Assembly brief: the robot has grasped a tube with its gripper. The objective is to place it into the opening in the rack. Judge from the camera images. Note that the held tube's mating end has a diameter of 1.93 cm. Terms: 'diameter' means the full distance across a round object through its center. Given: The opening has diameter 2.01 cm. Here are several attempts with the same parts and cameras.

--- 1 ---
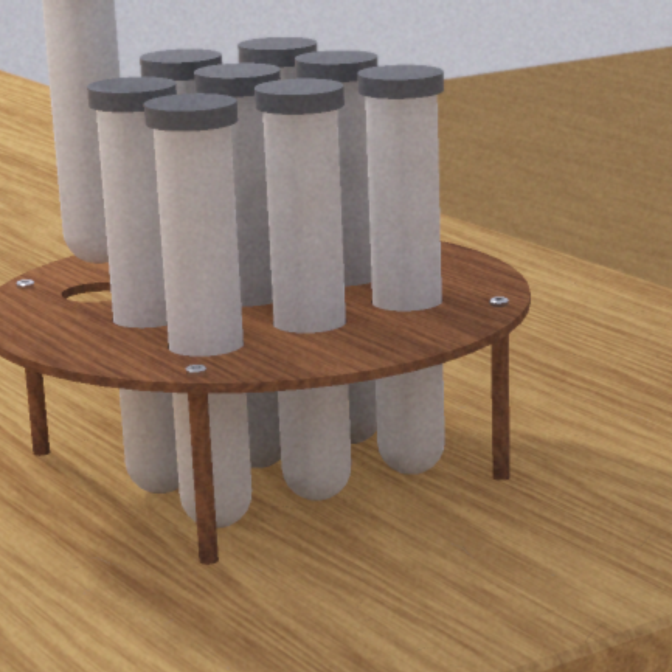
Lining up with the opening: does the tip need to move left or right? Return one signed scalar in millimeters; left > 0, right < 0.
+2

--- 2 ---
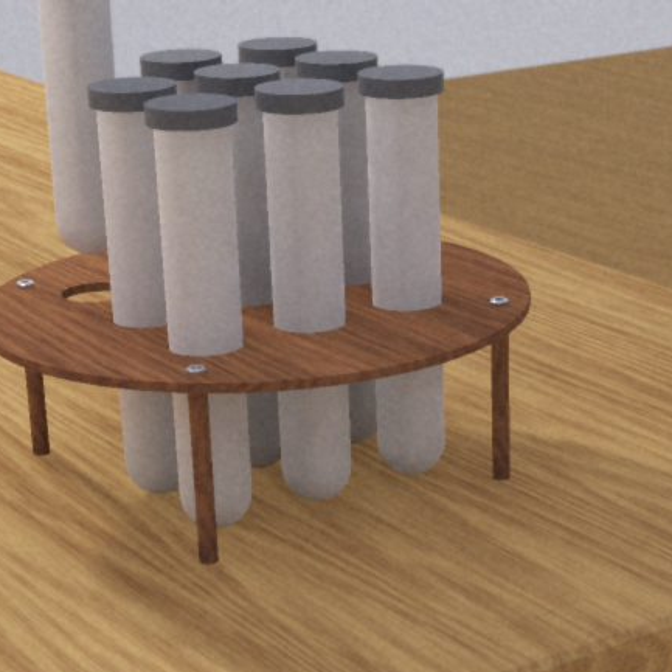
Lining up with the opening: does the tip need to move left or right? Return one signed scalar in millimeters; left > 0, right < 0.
0

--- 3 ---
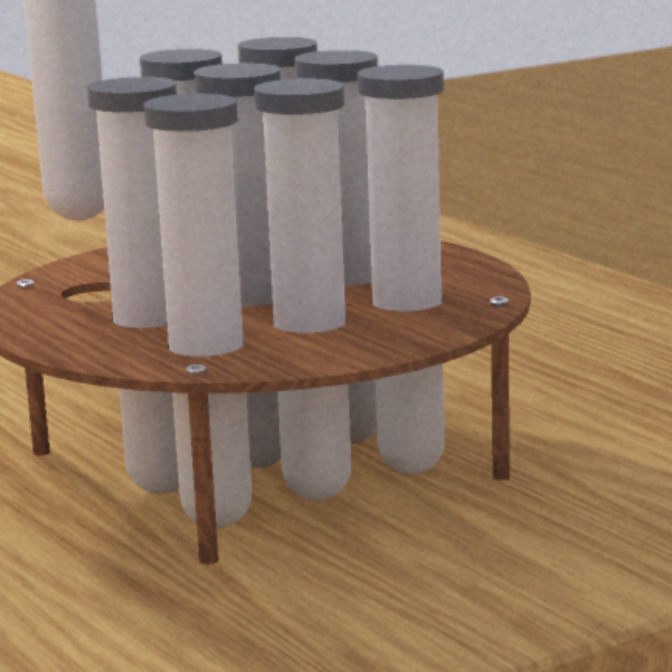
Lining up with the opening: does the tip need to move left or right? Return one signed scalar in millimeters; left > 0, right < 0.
-3

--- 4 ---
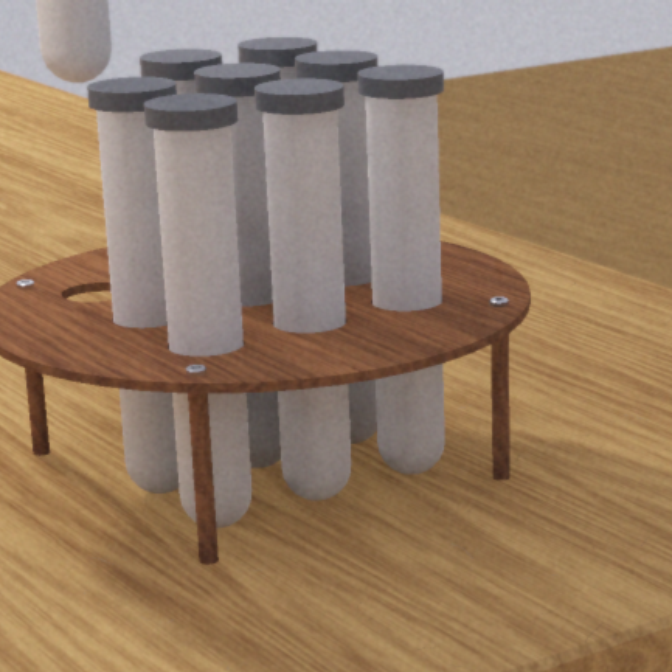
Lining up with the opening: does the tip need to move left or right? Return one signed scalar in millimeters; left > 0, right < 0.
0

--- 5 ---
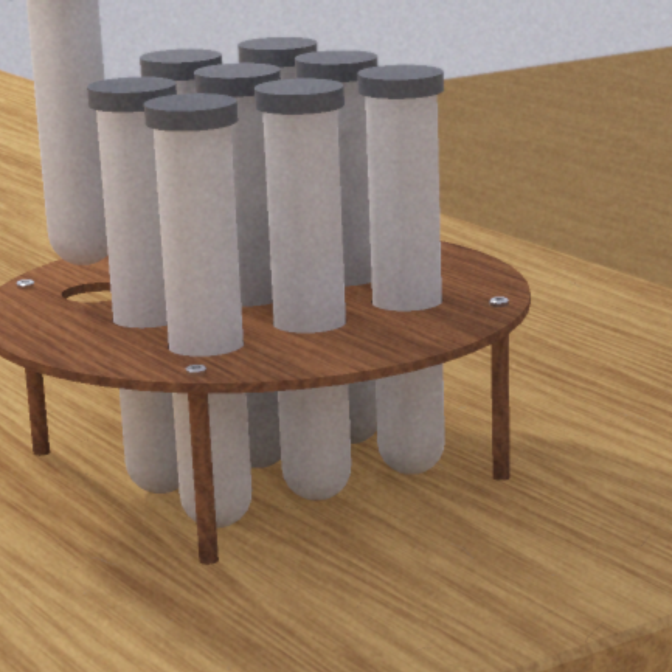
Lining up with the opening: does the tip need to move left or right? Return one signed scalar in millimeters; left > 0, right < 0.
-3

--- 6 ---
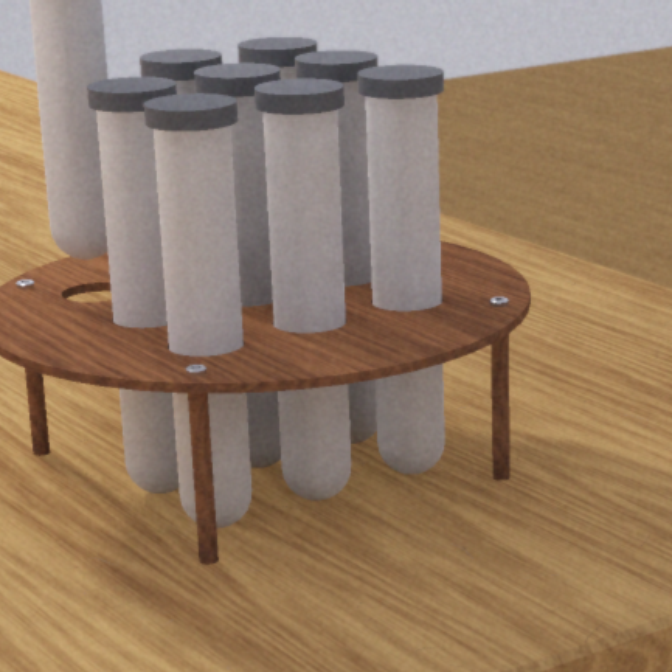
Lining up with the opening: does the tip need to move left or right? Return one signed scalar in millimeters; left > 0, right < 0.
-2

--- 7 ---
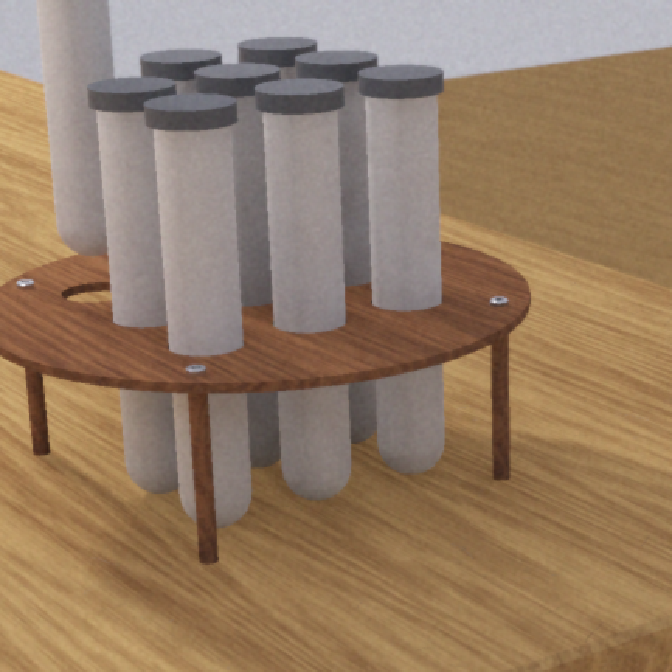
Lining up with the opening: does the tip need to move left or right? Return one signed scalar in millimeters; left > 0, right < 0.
0

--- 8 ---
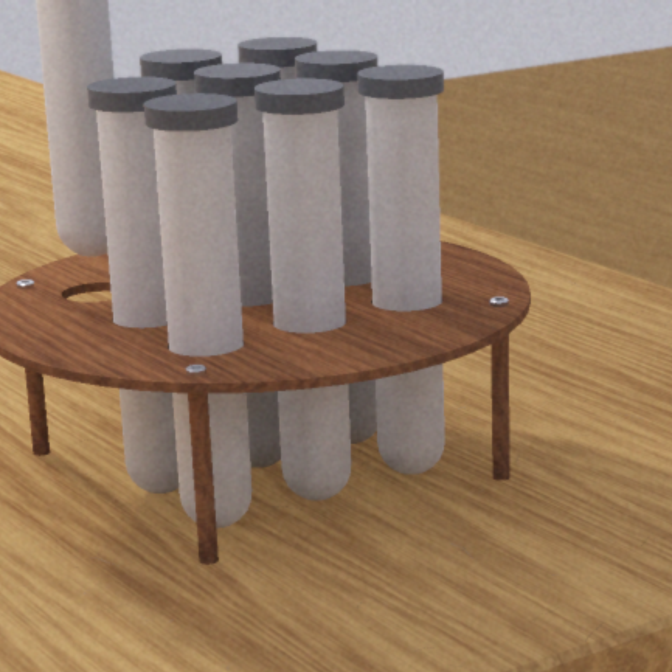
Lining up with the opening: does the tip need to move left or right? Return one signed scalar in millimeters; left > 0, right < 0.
0
